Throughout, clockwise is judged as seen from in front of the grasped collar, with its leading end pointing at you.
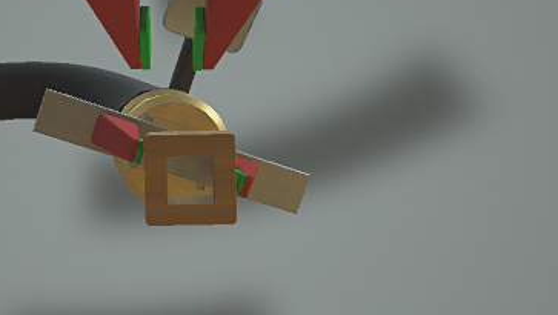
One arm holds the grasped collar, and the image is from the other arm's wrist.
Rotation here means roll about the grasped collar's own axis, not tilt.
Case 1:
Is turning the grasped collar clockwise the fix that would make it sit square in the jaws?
Yes
